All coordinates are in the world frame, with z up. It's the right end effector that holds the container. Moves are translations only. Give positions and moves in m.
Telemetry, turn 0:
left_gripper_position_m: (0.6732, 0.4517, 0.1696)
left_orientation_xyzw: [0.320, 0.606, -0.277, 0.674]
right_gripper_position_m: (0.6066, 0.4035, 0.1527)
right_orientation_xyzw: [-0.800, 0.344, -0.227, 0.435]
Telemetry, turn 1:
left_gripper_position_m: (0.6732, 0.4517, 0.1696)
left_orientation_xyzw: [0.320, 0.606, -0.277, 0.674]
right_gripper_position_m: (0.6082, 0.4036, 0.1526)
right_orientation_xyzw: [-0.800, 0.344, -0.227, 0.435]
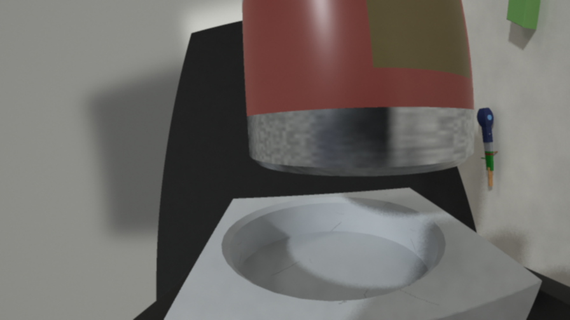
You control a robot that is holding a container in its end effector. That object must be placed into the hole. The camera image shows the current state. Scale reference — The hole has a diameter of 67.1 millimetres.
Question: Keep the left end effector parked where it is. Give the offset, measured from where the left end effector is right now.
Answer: (0.0000, 0.0000, 0.0000)

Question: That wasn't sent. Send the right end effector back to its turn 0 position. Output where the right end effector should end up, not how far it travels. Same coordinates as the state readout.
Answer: (0.6066, 0.4035, 0.1527)

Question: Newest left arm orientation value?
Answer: [0.320, 0.606, -0.277, 0.674]
